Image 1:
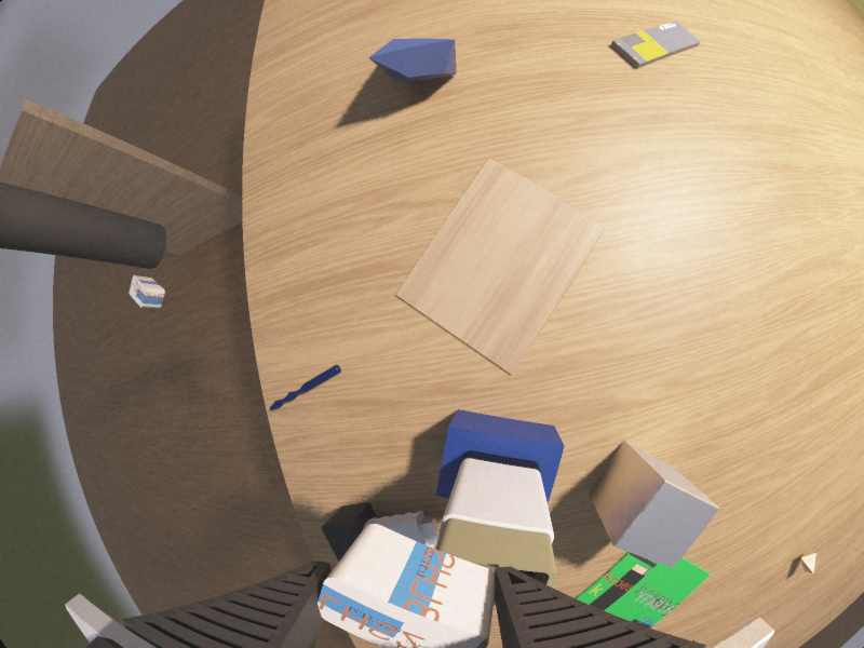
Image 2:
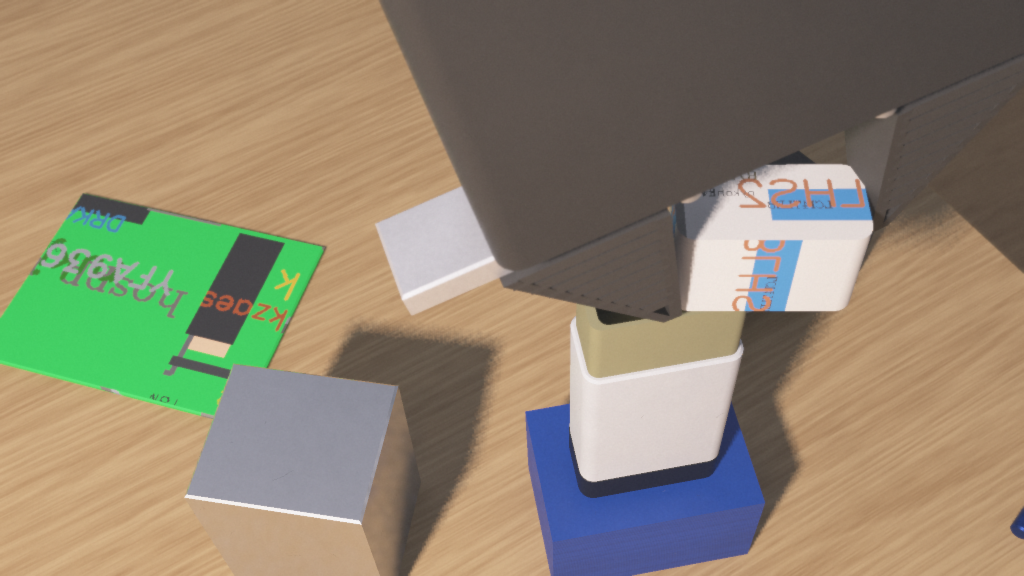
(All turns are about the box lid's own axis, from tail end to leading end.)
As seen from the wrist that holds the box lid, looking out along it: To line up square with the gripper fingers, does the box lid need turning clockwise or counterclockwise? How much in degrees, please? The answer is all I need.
counterclockwise, 20 deg
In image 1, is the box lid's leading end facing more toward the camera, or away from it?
away
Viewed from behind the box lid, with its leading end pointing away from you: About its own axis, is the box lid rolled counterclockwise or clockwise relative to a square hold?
clockwise
